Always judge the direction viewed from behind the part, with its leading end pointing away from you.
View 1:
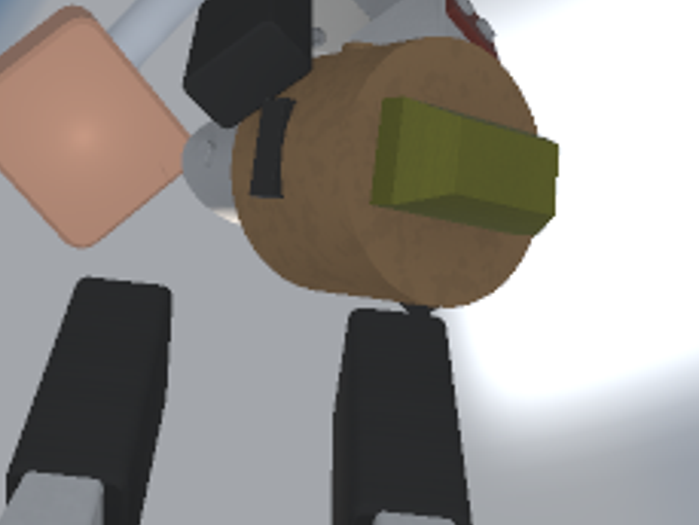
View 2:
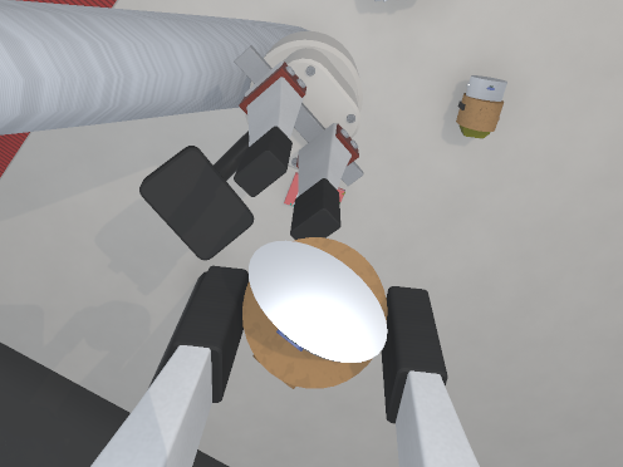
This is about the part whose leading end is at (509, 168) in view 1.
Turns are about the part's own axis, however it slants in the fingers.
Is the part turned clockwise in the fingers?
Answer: Yes

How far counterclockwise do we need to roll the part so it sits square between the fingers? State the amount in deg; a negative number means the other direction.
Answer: 29.4

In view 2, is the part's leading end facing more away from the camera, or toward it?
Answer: Away
